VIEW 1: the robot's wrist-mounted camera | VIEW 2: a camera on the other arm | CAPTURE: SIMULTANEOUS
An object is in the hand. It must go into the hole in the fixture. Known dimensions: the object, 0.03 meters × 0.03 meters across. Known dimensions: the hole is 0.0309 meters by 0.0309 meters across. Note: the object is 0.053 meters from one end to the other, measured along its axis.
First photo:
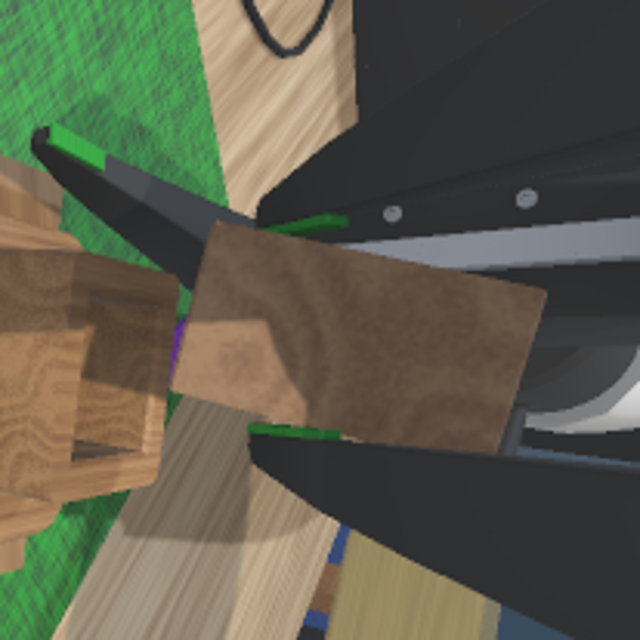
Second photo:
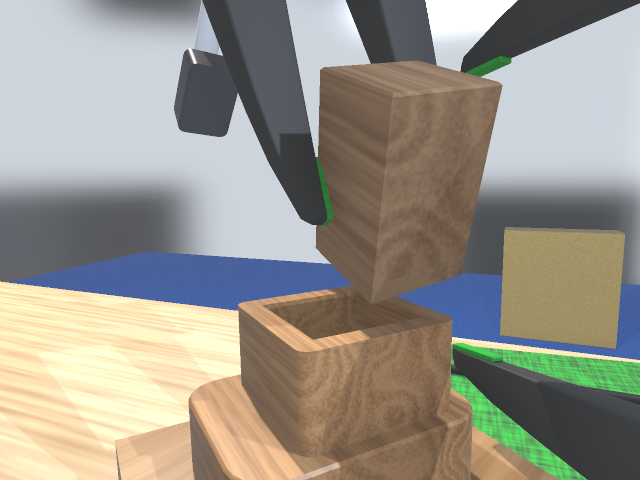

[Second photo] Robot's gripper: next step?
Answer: Tilt the object's rear end 4 degrees left and 22 degrees farther from the camera, pivoting on its tip. Move the object 13 mm left and 7 mm closer to the camera. Then push it straight in.
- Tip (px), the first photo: (192, 307)
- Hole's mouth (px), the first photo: (121, 379)
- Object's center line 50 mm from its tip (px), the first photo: (475, 374)
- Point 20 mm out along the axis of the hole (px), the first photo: (219, 392)
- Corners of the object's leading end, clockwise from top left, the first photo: (211, 224), (212, 240), (176, 376), (168, 385)
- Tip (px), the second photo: (385, 262)
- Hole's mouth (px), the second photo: (338, 310)
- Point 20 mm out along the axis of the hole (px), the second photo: (337, 240)
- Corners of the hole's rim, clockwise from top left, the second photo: (266, 305), (355, 291), (417, 316), (315, 337)
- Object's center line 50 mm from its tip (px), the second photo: (406, 85)
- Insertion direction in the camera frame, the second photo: [0.02, 0.99, 0.14]
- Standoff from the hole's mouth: 12 mm
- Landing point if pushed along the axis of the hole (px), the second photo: (385, 304)
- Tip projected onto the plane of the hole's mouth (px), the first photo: (133, 303)
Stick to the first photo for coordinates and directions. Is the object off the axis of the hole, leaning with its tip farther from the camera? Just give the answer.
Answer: No
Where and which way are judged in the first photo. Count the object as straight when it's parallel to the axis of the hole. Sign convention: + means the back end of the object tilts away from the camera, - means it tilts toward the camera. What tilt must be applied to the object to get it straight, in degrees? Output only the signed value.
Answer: -21
